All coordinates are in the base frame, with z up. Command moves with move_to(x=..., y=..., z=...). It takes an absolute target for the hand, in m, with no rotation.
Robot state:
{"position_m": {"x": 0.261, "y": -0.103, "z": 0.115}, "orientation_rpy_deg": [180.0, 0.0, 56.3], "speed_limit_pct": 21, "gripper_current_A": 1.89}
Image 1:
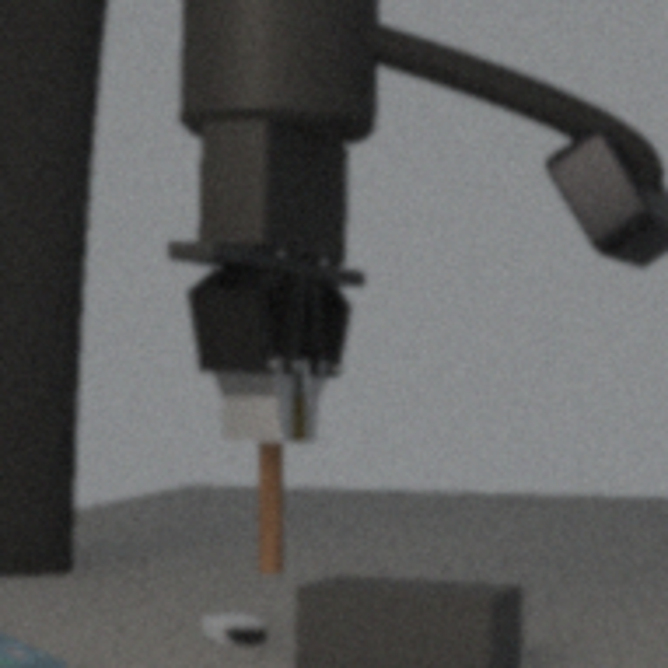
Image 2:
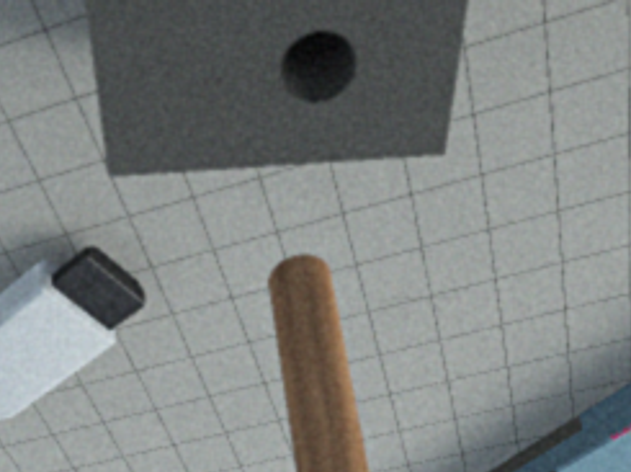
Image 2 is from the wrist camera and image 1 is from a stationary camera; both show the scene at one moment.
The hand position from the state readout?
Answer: {"x": 0.261, "y": -0.103, "z": 0.115}

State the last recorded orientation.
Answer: [180.0, 0.0, 56.3]

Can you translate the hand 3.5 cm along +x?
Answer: move_to(x=0.296, y=-0.103, z=0.115)
